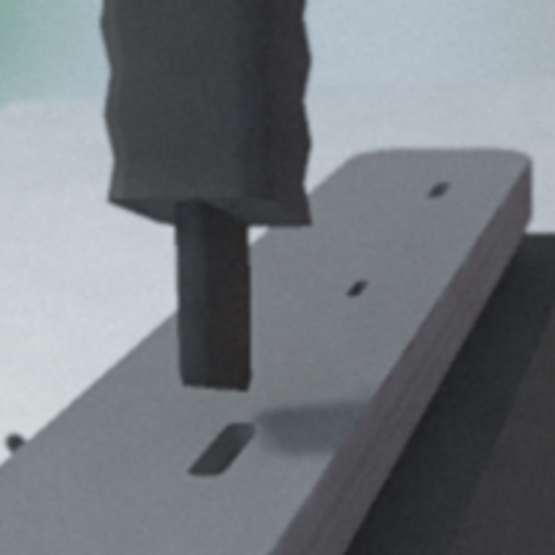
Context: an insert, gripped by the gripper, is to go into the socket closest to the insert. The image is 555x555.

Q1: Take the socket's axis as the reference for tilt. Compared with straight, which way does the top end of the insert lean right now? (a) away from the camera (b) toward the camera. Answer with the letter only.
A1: a

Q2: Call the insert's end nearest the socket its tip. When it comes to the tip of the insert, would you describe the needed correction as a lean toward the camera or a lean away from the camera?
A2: Away

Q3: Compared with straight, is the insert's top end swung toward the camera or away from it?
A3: The top end is swung away from the camera.

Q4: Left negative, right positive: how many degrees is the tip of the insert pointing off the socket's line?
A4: -8°

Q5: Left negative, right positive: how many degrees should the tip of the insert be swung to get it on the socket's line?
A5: 8°

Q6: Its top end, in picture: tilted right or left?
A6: right

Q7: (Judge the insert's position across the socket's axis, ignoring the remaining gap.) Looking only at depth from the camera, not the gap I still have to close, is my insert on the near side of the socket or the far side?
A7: It's on the far side.

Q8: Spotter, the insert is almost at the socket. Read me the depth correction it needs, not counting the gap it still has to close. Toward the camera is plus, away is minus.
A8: +3 mm
